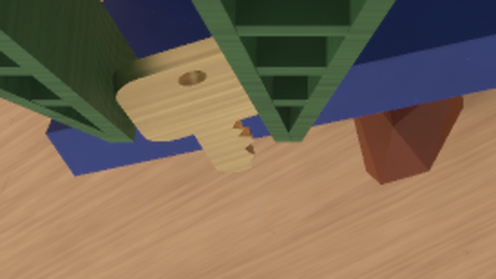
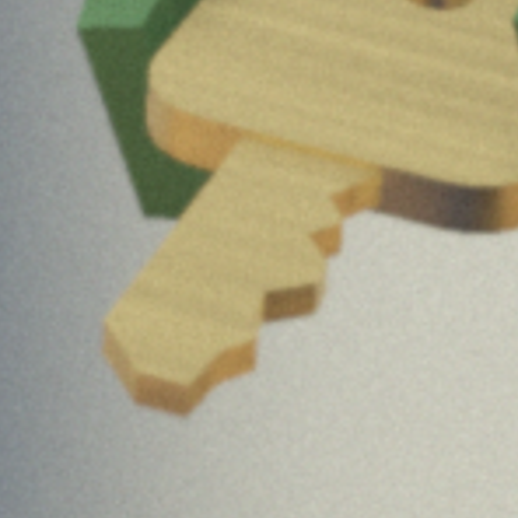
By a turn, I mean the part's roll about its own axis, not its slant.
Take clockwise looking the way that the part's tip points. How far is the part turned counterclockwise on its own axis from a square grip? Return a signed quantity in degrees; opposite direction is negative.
18
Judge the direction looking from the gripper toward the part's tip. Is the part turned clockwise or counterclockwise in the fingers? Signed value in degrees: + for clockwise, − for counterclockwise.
-18
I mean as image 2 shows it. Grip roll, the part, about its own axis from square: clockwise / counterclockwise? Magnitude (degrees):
18° clockwise
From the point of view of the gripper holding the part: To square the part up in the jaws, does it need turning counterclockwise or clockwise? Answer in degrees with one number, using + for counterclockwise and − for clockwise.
-18
